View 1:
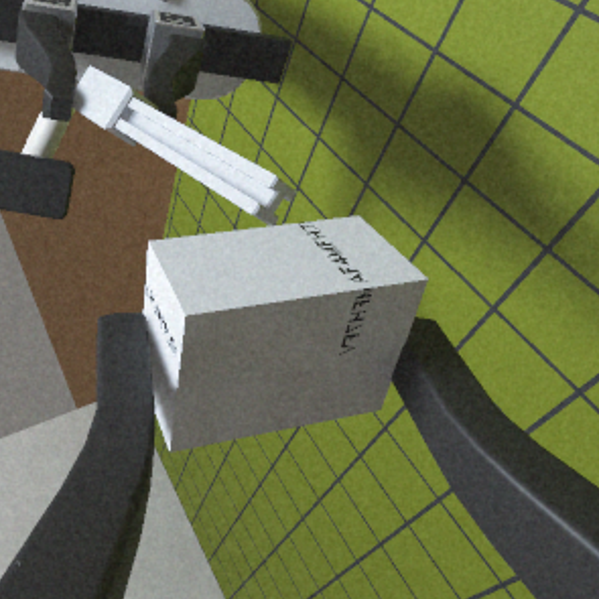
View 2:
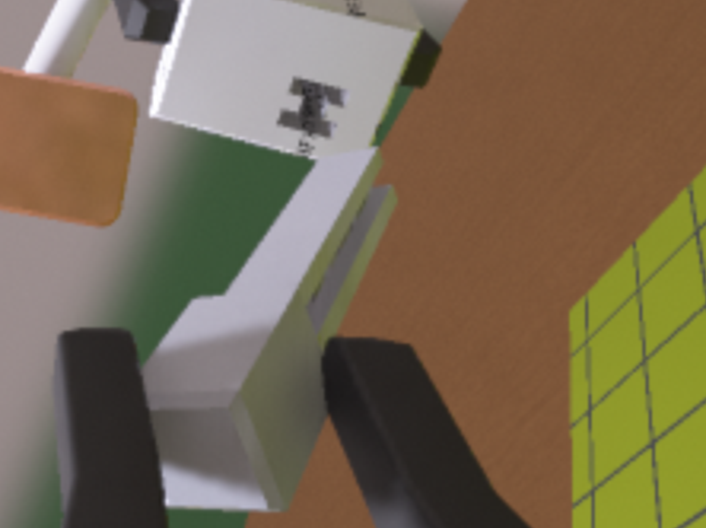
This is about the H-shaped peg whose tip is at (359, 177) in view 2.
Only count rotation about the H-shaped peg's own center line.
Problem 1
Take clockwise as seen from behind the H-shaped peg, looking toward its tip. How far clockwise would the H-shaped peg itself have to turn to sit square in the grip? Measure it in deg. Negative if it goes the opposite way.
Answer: +29
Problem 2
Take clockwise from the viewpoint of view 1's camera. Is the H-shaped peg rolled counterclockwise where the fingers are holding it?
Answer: No
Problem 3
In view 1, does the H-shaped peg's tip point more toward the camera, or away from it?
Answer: Toward
